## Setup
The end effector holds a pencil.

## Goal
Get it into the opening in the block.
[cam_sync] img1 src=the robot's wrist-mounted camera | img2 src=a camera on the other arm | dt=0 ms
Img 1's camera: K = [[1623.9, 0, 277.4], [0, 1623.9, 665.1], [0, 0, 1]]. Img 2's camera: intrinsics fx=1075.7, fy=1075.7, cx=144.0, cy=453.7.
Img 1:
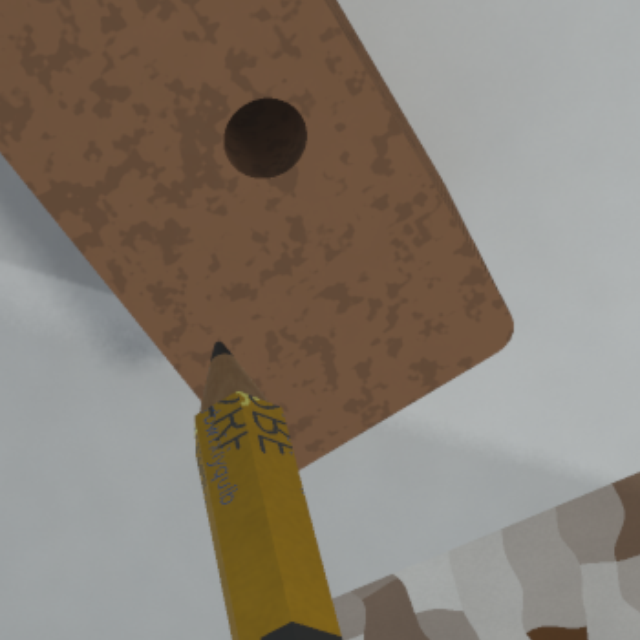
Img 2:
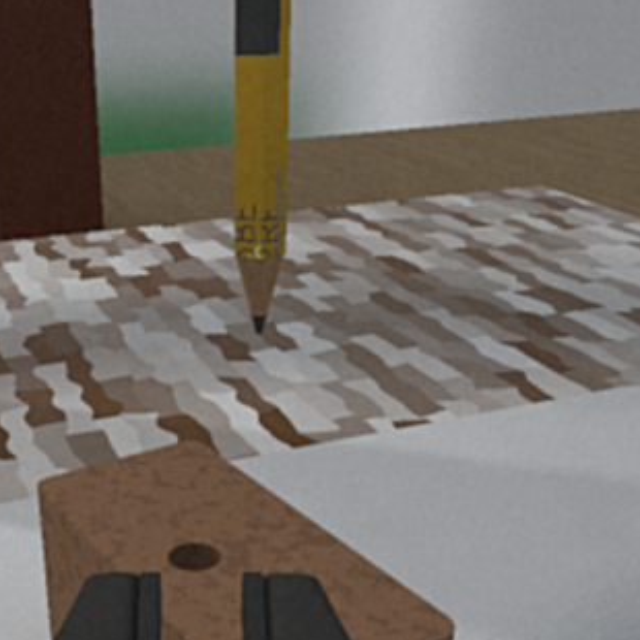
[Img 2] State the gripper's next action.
Swing the pencil's tail end 4° nearer to the camera, pivoting on its leading end. Move the pencil 11.5 mm to the left and 0.9 mm nearer to the camera. Then push it straight in.

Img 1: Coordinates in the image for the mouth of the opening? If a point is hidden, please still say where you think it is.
(265, 139)

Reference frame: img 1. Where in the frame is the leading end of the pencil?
(218, 345)

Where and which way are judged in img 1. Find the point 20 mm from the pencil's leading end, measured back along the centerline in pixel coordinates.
(248, 473)

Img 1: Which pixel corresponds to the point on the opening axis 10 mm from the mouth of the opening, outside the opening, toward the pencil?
(278, 177)

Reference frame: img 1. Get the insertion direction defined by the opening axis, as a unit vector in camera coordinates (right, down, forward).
[-0.16, -0.68, 0.72]

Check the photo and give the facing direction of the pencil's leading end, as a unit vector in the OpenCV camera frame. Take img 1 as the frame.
[-0.16, -0.72, 0.68]

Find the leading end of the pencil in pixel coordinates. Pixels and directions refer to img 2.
(258, 333)

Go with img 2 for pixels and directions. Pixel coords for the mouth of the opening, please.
(194, 556)

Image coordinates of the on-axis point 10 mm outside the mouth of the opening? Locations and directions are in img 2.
(193, 509)

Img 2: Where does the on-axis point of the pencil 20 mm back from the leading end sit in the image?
(260, 214)

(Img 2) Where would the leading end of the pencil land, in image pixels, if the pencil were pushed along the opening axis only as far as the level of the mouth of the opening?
(256, 554)

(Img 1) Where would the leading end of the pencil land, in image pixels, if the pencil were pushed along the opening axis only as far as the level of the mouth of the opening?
(170, 151)

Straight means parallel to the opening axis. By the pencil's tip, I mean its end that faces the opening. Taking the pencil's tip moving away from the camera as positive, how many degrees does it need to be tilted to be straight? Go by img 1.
3°

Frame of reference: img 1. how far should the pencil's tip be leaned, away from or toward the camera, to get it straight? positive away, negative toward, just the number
+3°
